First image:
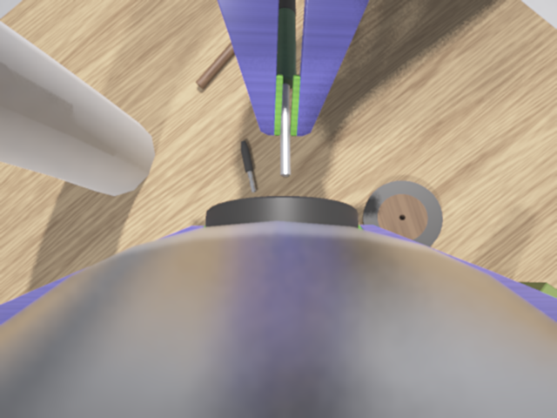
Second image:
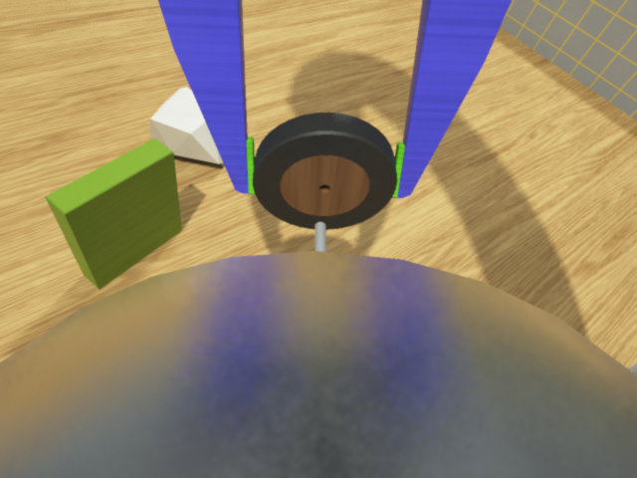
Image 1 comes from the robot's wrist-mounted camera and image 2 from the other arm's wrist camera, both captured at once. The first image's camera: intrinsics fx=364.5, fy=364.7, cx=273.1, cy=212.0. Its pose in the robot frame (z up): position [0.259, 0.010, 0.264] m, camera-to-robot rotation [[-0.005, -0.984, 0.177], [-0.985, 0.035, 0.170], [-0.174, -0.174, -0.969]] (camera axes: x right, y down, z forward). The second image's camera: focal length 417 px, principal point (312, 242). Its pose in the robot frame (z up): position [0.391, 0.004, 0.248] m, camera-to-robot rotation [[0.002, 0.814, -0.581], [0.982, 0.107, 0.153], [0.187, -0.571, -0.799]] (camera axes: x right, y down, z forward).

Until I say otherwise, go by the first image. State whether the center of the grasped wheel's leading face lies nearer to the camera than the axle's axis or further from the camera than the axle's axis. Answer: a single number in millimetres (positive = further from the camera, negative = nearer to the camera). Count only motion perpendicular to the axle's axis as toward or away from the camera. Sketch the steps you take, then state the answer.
The first image: leading end at (281, 213), axle at (285, 177)
The second image: leading end at (324, 188), axle at (320, 223)
Let g be the gap along the axis, d the offset away from the first image's camera, and s the offset to the right in the first image
s ≈ -1.6 mm
In the first image it looks 13.1 mm out along the axis: 0.96 g + 0.29 d = 13.1
In the second image it looks 13.1 mm out along the axis: 0.8 g - 0.6 d + 0.04 s = 13.1
Solving: g = 14.5 mm, d = -2.7 mm
Answer: -2.7

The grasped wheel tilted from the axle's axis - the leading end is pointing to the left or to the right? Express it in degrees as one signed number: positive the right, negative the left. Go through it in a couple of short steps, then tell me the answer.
Leading end at (281, 213)
10 mm back along its center line: (281, 240)
If it were straight, that would be at (281, 240)
The difference has a component of 0.0 px to the right
At about 2.78 px/mm, that's 0.0 / 2.78 = 0.0 mm
Its back end leans asin(0.0 / 10) = 0° that way
Answer: 0
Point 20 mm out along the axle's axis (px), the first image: (285, 229)
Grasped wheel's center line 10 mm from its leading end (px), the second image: (324, 169)
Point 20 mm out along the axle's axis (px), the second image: (320, 182)
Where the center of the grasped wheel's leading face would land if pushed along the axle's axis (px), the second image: (325, 219)
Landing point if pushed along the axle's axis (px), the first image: (281, 175)
